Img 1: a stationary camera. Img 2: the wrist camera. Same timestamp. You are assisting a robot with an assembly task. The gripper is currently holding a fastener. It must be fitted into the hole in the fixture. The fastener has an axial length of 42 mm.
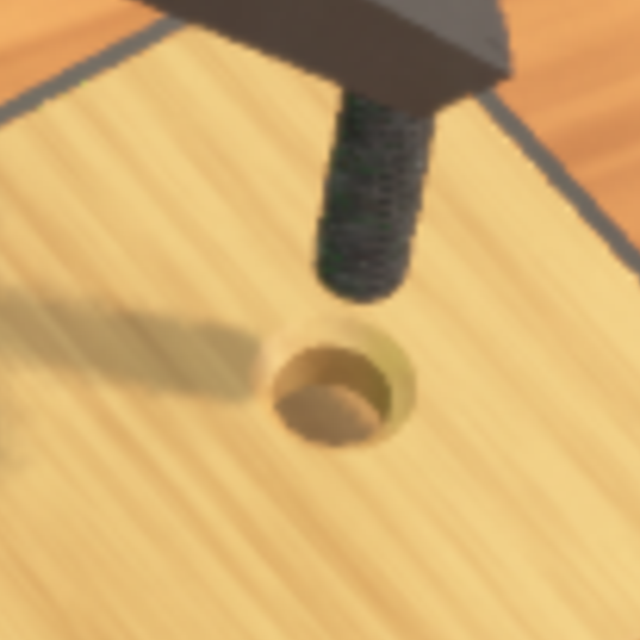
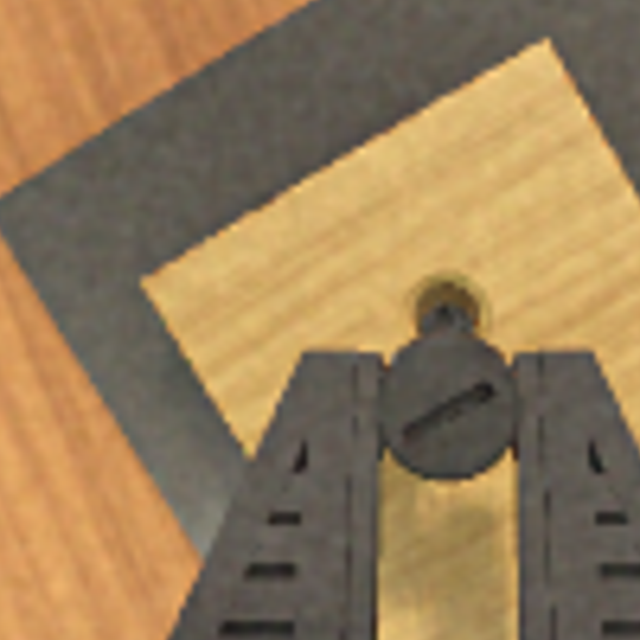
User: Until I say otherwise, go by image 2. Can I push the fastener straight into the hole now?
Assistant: Yes. It's lined up and straight, so push it straight in.
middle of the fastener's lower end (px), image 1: x=359, y=267
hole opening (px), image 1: x=334, y=383
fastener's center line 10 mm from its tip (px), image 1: x=377, y=167
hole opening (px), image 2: x=446, y=317
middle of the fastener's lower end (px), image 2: x=447, y=331
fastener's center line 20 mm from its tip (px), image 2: x=447, y=363
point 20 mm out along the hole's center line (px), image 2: x=446, y=343
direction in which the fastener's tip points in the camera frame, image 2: [0.00, -0.22, 0.98]
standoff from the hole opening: 12.3 mm
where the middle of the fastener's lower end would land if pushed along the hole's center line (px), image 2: x=447, y=316
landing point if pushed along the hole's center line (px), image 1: x=336, y=384
